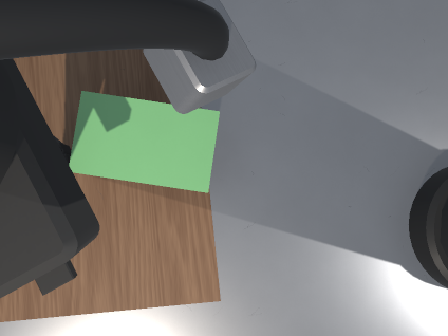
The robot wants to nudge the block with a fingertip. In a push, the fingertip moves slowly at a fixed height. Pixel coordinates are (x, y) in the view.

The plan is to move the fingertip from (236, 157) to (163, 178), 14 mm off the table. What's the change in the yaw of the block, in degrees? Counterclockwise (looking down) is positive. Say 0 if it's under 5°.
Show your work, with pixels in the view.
In the view, it goes mostly left.
The center of mass is at (147, 146).
The push's line passes below the center of mass.
Pushing left, below the center of mass, turns it clockwise.
Answer: -15
